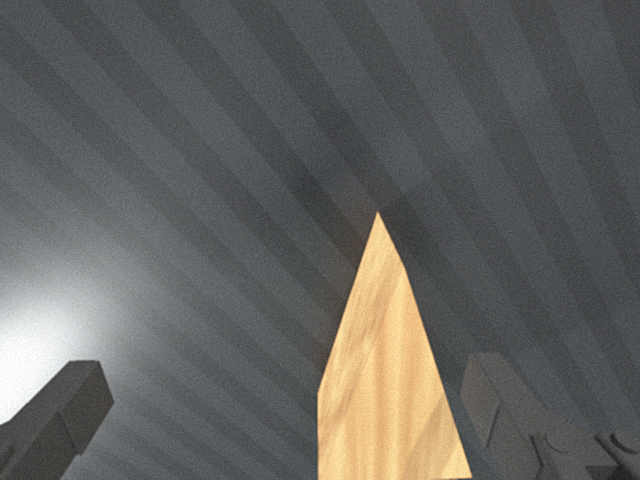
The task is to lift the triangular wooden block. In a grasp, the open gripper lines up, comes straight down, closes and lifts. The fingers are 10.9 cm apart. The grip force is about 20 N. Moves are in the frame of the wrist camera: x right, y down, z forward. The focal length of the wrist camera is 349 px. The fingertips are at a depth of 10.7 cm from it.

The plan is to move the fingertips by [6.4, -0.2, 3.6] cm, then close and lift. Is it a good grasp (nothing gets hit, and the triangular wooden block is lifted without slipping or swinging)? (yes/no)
yes
